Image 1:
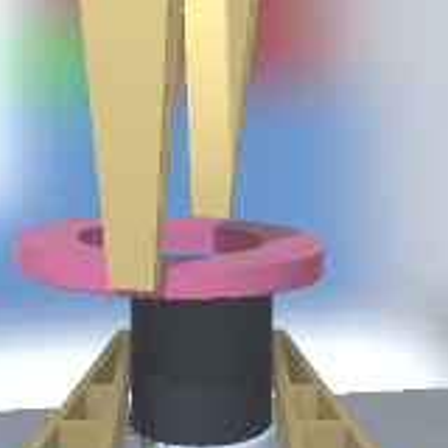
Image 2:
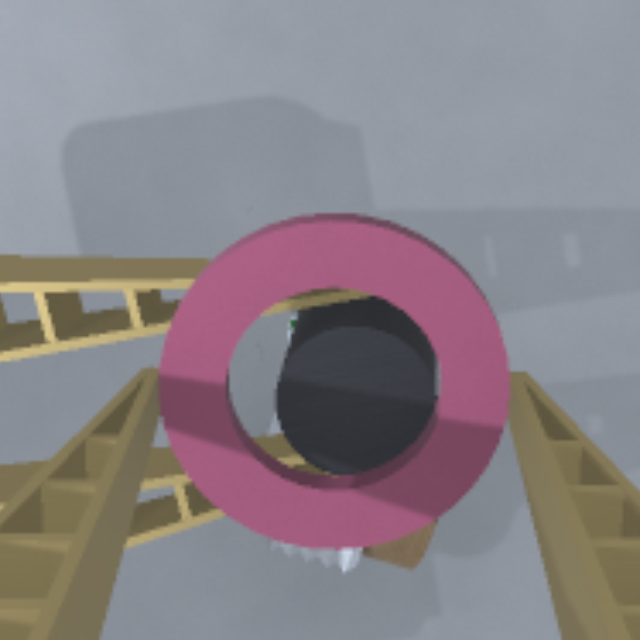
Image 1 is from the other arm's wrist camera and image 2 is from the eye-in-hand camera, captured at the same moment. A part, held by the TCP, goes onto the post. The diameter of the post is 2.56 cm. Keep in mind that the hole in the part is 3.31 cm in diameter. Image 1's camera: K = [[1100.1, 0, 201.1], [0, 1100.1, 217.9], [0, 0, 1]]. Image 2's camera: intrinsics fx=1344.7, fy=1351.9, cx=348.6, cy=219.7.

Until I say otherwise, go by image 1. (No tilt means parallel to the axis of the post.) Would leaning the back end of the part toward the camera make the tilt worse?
No
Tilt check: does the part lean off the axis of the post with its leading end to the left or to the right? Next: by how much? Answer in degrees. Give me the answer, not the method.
Left, 1.9°
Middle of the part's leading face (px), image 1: [170, 265]
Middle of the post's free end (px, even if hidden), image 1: [201, 272]
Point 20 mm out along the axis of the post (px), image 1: [201, 161]
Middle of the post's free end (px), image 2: [356, 403]
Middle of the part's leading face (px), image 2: [334, 378]
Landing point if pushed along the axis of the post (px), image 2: [335, 374]
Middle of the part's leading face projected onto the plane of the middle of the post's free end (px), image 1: [170, 276]
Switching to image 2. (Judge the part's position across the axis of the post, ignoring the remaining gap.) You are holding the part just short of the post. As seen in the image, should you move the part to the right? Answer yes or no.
Yes
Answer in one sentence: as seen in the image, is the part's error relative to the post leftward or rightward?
Its error is leftward.
